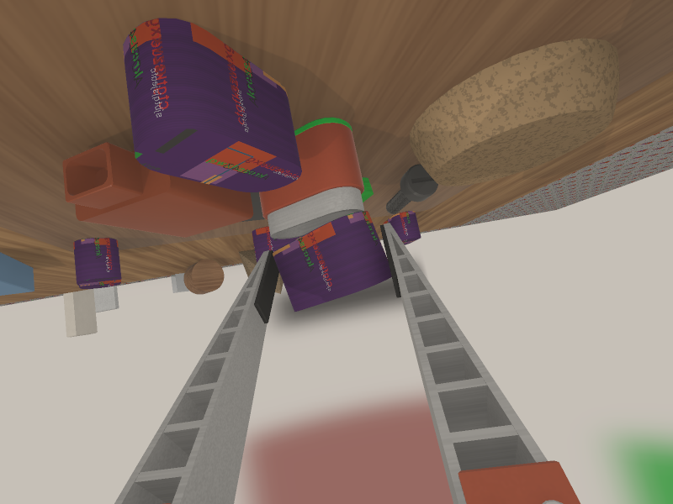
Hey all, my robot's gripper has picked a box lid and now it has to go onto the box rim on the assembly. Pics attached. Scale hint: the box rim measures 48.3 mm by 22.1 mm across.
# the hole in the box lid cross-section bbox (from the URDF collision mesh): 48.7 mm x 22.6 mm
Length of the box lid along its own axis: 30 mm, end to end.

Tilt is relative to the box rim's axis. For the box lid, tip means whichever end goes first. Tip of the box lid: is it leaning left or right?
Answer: Left.
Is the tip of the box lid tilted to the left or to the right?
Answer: The tip is tilted to the left.
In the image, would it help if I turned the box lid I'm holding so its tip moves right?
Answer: Yes
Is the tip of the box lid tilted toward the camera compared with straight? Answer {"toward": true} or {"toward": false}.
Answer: {"toward": true}
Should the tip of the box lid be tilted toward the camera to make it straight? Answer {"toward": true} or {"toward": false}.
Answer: {"toward": false}
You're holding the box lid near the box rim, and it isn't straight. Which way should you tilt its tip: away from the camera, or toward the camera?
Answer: away
